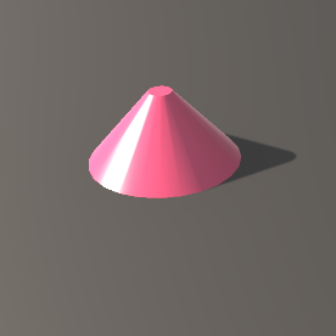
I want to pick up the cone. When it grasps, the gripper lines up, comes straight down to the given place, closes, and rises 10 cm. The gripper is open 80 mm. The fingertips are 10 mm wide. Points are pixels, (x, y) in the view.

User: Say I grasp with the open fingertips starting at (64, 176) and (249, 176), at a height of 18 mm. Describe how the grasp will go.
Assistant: The fingers miss it, and close on air.
